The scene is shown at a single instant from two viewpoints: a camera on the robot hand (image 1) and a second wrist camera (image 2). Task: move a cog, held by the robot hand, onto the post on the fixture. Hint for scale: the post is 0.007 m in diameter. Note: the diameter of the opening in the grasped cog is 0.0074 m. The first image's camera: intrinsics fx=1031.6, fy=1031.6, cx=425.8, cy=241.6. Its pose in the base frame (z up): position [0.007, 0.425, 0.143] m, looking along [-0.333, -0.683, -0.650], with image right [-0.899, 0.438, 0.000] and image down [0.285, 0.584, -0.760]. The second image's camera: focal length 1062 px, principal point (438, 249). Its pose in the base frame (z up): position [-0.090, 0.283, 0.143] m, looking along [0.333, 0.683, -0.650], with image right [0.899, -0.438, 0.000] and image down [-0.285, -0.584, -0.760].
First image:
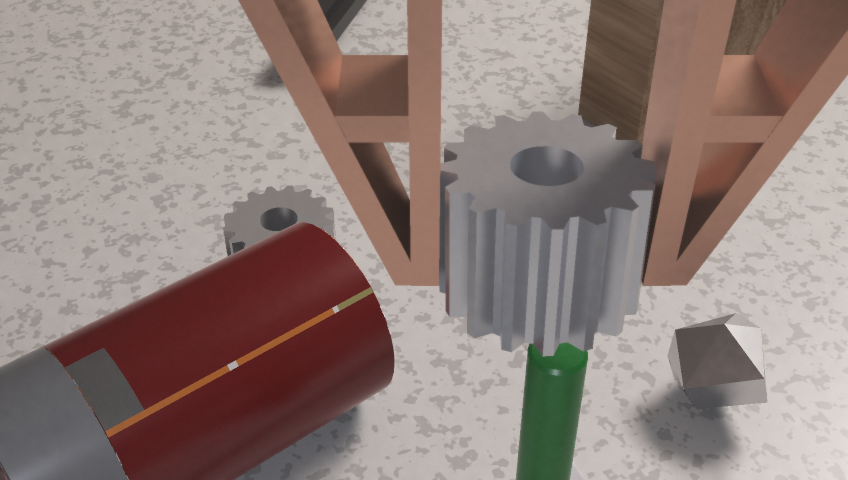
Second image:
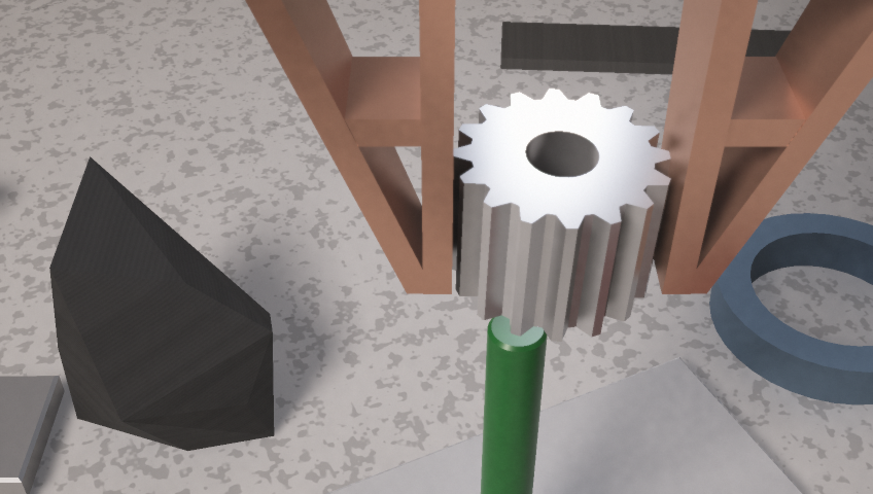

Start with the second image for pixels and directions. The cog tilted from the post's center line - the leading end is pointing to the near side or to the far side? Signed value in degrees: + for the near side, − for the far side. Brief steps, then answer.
If it were straight, the cog would be seen about 49° from end-on
It's seen about 45° from end-on
Its rear end leans 49 - 45 = 4° to the near side, so its leading end points to the far side
=> -4
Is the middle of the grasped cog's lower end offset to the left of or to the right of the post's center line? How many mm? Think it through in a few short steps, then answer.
Leading end at (548, 266), post at (517, 327)
Gap along the axis ≈ 9.7 mm
Pushed straight on, it lands at (542, 328)
Its miss has a component of 25.4 px right
Scale that way ≈ 8.68 px/mm
Offset = 25.4 / 8.68 = 2.9 mm
=> Right, 2.9 mm
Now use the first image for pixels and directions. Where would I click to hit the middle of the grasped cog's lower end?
(538, 287)
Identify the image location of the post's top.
(558, 350)
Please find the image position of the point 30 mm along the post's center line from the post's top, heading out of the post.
(583, 135)
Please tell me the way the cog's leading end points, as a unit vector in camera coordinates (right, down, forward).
[0.01, 0.80, 0.60]
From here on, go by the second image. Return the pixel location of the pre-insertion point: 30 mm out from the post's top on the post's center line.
(532, 108)
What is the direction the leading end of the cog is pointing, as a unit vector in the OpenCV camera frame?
[-0.01, 0.72, 0.70]
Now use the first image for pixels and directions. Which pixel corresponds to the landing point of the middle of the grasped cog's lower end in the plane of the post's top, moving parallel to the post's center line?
(532, 349)
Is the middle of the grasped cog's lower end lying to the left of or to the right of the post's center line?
Left
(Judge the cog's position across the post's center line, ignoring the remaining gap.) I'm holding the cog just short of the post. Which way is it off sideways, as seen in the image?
Left.
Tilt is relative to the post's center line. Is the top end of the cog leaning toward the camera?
No
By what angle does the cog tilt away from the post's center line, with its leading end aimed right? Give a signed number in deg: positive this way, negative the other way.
+1
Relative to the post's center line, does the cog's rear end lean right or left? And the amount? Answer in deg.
Left, 1°
